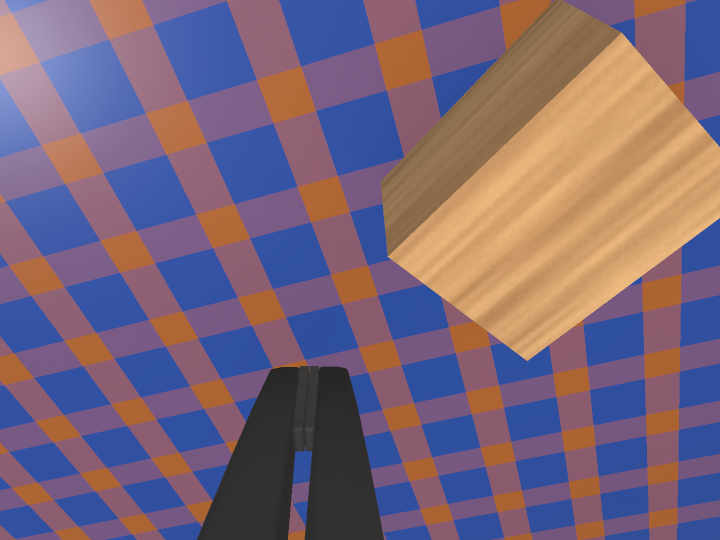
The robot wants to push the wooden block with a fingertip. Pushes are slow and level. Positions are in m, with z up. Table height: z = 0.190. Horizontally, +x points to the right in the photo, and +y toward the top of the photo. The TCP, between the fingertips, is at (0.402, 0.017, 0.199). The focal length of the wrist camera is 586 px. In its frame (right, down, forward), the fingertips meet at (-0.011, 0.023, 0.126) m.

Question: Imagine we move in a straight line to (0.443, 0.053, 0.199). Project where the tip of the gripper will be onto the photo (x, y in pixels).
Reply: (527, 229)

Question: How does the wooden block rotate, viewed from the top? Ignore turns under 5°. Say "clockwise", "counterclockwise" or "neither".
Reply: counterclockwise

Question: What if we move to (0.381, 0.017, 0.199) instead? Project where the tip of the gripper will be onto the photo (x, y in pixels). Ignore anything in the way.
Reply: (211, 376)

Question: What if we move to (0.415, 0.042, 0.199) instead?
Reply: (372, 280)
